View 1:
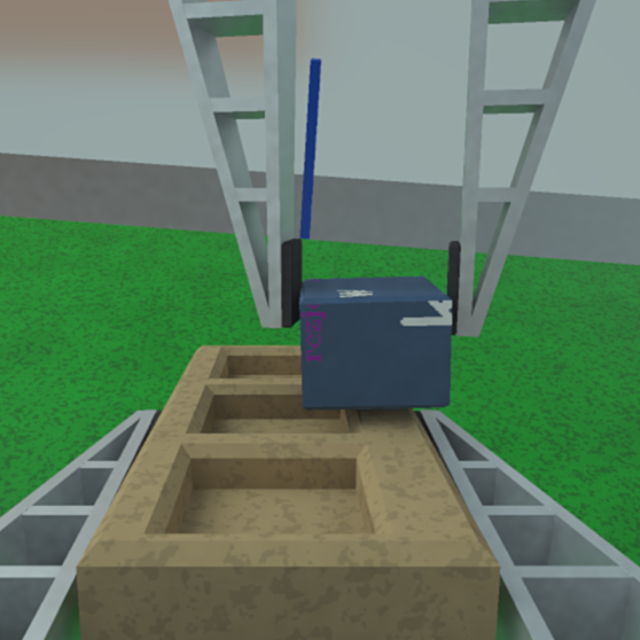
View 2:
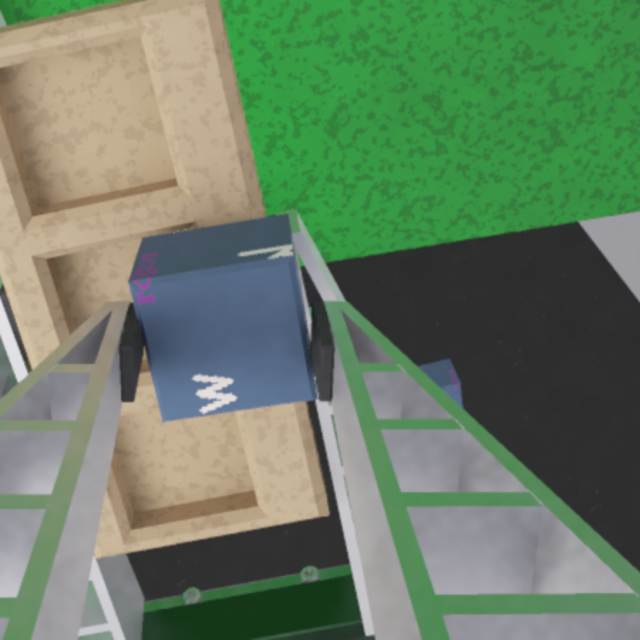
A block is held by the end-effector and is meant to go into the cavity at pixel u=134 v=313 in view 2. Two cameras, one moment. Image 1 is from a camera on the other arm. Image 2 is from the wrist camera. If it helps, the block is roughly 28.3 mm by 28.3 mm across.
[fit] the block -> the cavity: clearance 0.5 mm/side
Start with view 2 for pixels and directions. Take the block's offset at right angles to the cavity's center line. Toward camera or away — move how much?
8.7 mm away from the camera.

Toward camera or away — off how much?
8.7 mm toward the camera.
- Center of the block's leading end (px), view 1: (370, 389)
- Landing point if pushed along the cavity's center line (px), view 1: (369, 402)

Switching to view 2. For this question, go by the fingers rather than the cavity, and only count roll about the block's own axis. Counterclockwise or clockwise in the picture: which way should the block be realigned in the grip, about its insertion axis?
clockwise

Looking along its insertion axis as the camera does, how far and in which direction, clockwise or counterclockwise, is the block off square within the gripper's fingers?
It's 11° counterclockwise off square in the fingers.
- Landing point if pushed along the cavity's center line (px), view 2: (228, 283)

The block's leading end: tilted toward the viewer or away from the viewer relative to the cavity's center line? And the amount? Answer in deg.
1 degree toward

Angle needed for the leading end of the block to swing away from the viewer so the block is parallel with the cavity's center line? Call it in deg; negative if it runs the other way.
1
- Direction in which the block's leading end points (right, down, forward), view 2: [0.01, -0.35, 0.94]
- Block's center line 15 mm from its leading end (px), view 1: (369, 320)
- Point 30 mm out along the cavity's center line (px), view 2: (117, 391)
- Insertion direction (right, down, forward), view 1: [0.00, 0.98, 0.21]
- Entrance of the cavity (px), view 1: (276, 406)

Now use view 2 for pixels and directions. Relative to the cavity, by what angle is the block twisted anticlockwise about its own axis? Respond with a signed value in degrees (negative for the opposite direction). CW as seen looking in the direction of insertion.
-2
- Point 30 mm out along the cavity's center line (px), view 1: (275, 263)
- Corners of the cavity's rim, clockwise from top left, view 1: (213, 386), (340, 386), (352, 430), (197, 430)
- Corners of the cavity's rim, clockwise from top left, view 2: (43, 262), (188, 232), (221, 362), (83, 389)
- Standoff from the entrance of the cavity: 3.0 mm
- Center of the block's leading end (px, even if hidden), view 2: (228, 290)
